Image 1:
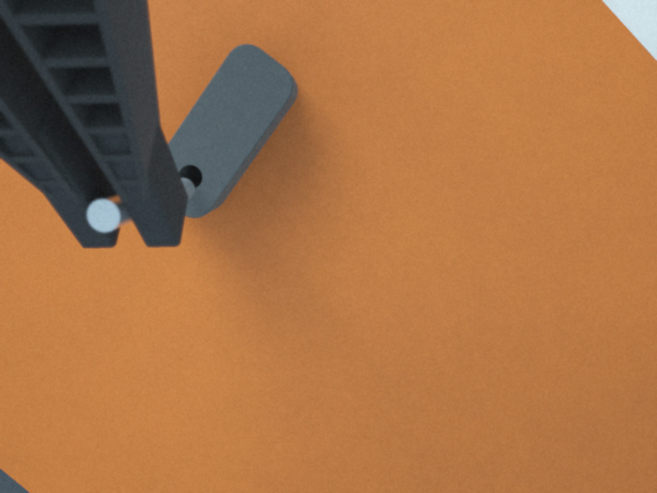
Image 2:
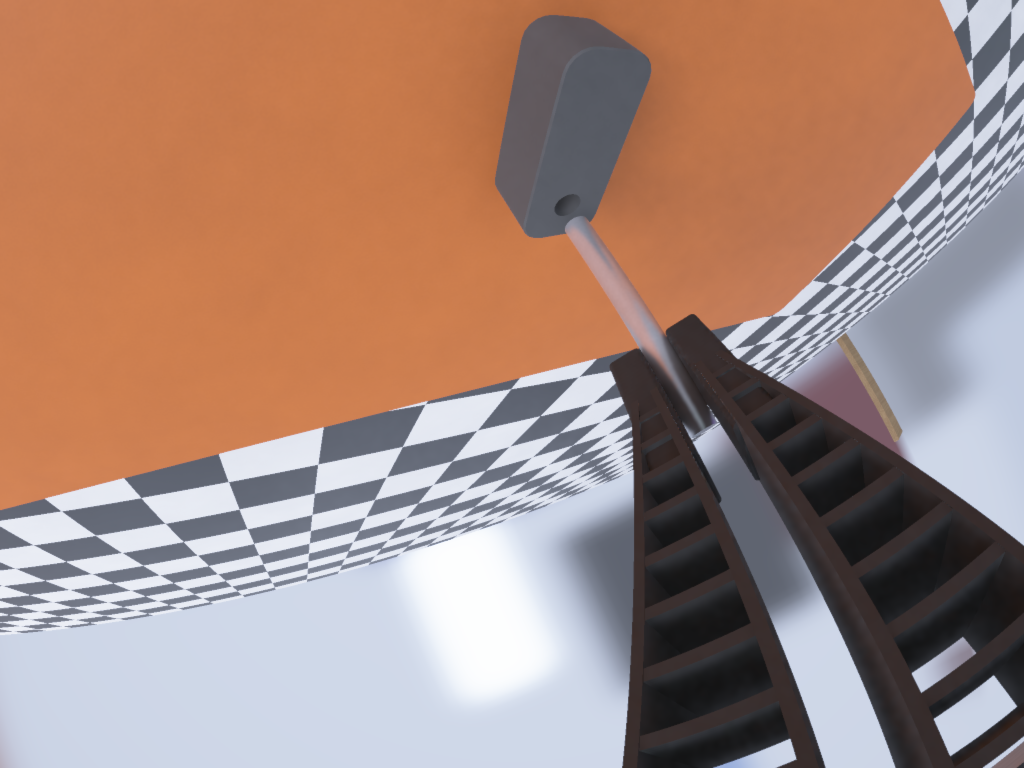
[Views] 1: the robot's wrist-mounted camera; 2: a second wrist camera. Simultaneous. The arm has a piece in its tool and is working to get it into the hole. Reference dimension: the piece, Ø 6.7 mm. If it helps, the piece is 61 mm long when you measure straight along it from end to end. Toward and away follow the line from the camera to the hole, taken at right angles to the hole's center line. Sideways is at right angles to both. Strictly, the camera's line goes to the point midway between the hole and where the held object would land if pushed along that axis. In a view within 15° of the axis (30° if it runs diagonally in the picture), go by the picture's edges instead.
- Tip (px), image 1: (183, 188)
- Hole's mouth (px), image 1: (190, 176)
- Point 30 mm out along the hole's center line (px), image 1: (161, 184)
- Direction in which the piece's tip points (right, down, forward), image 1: [0.02, -0.18, 0.98]
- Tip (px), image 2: (576, 225)
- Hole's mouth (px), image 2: (567, 205)
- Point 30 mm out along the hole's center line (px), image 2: (627, 291)
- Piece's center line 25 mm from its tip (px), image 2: (625, 298)
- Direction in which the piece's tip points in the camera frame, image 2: [-0.40, -0.84, 0.37]
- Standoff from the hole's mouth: 0.46 cm
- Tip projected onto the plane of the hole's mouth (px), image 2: (568, 214)
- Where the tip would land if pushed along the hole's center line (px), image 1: (187, 187)
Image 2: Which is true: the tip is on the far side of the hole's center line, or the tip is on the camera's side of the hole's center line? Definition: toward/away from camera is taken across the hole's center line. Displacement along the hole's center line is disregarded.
Far side
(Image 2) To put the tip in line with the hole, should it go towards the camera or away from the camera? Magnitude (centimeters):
0.33 cm towards
